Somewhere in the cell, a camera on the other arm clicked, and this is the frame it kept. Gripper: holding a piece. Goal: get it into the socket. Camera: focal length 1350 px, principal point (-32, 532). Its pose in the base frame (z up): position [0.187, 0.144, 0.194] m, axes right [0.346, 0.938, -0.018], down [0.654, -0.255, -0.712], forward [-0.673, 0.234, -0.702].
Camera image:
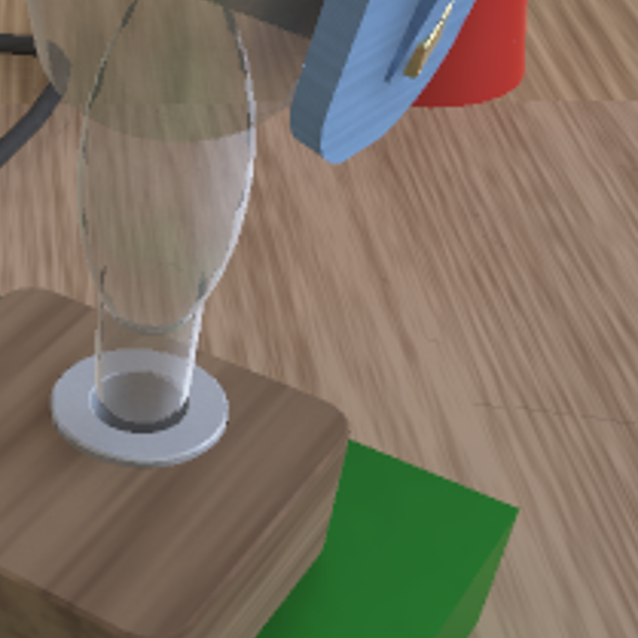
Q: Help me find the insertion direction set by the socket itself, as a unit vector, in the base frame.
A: [0.00, 0.00, -1.00]
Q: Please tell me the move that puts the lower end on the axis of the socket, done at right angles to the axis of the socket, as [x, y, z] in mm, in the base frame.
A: [-6.9, 3.5, 0.0]
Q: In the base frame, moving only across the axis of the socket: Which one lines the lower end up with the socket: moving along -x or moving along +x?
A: -x
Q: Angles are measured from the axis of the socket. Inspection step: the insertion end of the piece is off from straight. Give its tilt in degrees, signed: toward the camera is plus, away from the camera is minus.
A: -21°
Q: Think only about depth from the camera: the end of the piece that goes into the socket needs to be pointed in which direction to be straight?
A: Toward the camera
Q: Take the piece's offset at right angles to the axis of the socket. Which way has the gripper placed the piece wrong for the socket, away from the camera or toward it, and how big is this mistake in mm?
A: Toward the camera, 7.7 mm.
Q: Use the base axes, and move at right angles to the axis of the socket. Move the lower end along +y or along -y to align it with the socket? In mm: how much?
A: 3.5 mm +y
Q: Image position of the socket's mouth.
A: (138, 401)
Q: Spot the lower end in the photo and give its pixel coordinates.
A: (142, 383)
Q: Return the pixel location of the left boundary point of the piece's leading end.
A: (97, 380)
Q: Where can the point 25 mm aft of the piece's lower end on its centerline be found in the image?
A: (152, 279)
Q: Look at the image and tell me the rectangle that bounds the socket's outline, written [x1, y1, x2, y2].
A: [90, 371, 186, 432]
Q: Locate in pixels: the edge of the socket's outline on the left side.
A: (90, 397)
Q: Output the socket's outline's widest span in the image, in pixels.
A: 96
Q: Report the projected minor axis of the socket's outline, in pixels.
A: 60
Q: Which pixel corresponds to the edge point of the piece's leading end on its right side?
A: (187, 387)
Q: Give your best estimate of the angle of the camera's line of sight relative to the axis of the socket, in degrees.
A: 51
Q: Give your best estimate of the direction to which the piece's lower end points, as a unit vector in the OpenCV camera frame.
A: [0.07, 0.41, 0.91]
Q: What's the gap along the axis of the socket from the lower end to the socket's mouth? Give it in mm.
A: 9.3 mm
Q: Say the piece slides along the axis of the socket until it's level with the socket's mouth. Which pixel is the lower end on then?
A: (137, 435)
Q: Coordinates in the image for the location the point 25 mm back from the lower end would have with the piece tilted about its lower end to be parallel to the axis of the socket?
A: (156, 226)
